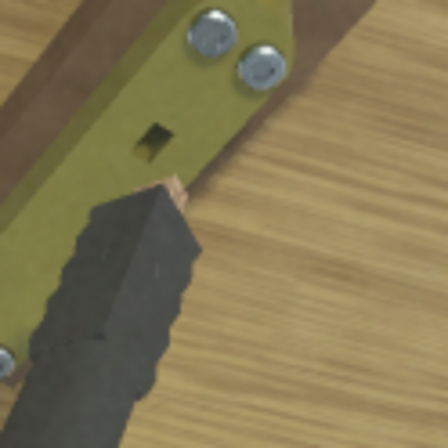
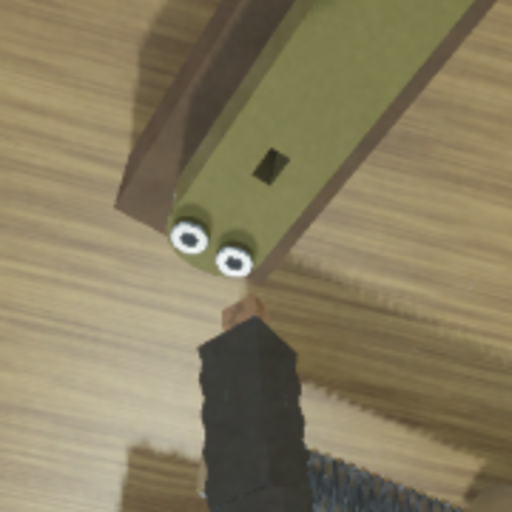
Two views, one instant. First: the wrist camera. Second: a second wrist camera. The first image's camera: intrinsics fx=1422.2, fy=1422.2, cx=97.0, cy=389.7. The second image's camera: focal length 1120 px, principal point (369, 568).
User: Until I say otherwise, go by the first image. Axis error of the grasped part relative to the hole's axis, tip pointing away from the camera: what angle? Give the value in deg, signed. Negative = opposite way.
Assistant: 1

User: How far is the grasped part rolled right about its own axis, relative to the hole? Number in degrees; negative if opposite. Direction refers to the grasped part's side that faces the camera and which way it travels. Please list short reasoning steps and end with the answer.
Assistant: Across its tip, its midline runs from (155, 181) to (167, 201)
Matched to the hole, that would run from (151, 183) to (171, 199)
So it's rolled about 25° right
Answer: 25

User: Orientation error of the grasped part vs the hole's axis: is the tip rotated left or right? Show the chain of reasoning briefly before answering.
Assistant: Tip at (161, 191)
30 mm back along its center line: (85, 376)
If it were straight, that would be at (150, 388)
The difference has a component of 65.6 px left
At about 11.33 px/mm, that's 65.6 / 11.33 = 5.8 mm
Its rear end leans asin(5.8 / 30) = 11° that way, so its tip points right
Answer: Right

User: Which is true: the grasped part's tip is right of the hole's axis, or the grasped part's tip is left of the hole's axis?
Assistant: Right

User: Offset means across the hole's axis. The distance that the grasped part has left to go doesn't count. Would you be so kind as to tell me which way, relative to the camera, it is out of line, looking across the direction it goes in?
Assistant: Toward the camera

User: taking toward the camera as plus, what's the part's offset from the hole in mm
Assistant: +6.1 mm
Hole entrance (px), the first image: (151, 143)
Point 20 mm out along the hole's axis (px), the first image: (144, 248)
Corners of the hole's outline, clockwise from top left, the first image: (155, 121), (175, 134), (148, 164), (128, 152)
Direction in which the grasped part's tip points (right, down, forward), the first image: [0.26, -0.65, 0.72]
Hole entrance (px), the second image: (270, 167)
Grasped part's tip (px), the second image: (244, 307)
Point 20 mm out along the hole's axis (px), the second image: (249, 281)
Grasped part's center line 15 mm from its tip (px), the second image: (252, 403)
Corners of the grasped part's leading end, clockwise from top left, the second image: (221, 310), (254, 291), (267, 304), (234, 322)
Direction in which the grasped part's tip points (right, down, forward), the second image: [-0.12, -0.85, 0.51]
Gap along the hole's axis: 18.2 mm
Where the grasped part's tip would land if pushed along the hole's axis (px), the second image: (263, 205)
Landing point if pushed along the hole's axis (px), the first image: (167, 98)

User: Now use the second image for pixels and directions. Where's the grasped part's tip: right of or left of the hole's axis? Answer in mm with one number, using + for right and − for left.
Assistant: 0.0
